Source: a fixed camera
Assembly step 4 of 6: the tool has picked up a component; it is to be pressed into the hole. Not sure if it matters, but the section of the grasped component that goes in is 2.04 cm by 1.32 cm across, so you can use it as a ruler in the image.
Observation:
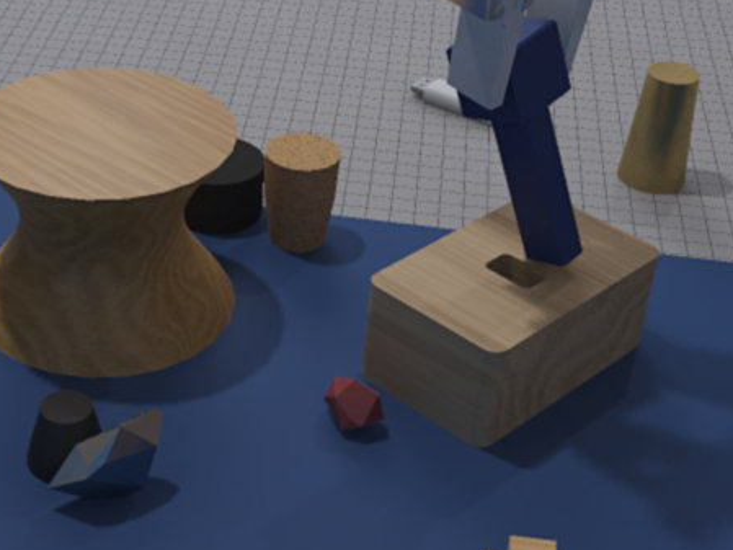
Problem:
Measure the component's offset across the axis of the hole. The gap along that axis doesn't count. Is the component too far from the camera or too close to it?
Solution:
Too far from the camera, by 10 mm.

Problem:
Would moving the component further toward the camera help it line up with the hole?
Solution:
Yes

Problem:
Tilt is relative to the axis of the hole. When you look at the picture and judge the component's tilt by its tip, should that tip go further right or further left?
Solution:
The tip should go further left.

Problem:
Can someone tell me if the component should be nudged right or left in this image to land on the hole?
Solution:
It should be nudged left.
